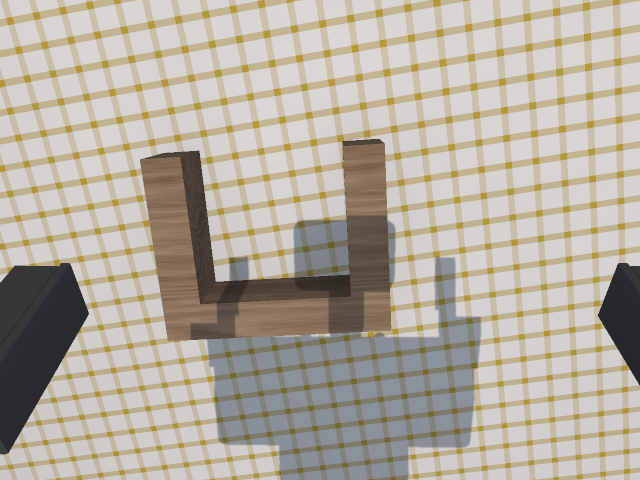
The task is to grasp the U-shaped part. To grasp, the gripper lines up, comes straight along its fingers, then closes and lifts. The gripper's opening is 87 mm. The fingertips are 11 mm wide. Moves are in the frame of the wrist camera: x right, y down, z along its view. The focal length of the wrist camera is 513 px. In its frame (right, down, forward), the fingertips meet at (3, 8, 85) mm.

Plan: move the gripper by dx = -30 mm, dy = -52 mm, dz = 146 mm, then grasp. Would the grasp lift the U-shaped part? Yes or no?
No

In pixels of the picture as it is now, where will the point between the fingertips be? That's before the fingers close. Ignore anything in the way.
(260, 143)
